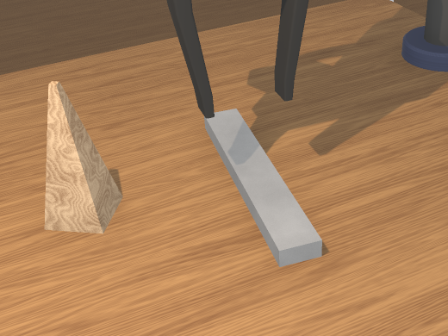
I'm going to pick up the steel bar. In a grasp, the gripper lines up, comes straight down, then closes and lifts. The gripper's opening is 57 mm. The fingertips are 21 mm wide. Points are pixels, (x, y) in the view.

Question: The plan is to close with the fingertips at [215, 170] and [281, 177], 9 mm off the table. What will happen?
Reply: A finger hits the steel bar on the way in.
